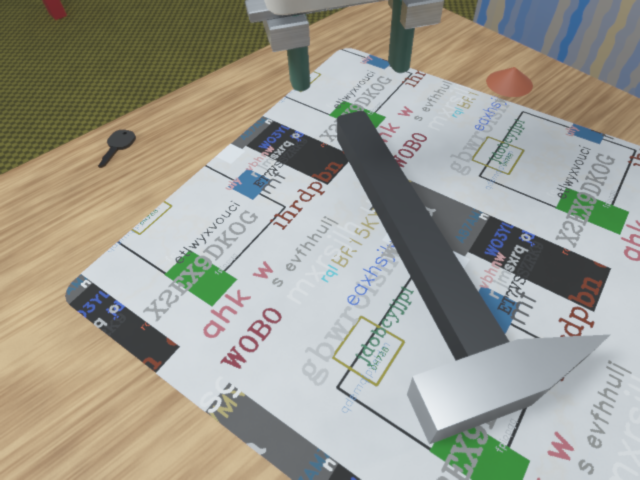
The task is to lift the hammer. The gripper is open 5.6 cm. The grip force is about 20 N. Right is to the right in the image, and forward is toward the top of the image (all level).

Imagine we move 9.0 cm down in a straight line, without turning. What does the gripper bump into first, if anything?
The hammer
